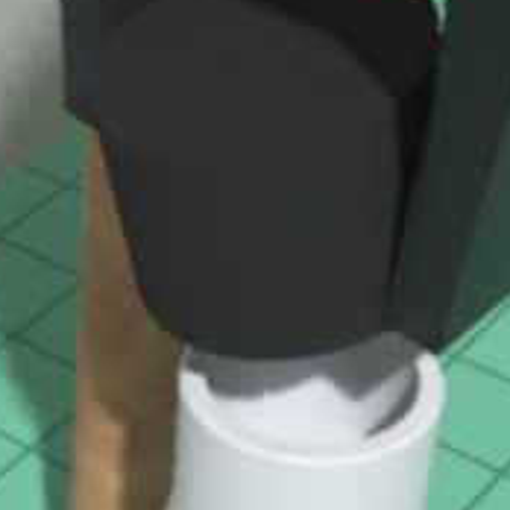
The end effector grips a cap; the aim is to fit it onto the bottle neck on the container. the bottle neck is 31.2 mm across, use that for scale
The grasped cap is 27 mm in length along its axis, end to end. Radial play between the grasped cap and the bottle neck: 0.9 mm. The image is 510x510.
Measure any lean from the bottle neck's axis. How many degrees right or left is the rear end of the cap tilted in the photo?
12° left.
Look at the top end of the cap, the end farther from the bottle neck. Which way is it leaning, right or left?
Left
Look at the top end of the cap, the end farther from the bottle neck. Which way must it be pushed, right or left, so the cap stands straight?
Right
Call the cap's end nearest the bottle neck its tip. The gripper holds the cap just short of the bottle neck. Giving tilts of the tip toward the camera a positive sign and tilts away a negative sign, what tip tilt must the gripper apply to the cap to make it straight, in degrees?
+5°
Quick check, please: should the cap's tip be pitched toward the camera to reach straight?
Yes
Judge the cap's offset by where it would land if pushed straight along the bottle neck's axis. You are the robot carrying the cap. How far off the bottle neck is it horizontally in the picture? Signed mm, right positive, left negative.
-3.3 mm
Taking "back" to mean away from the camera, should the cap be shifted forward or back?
forward
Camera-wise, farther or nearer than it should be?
Farther
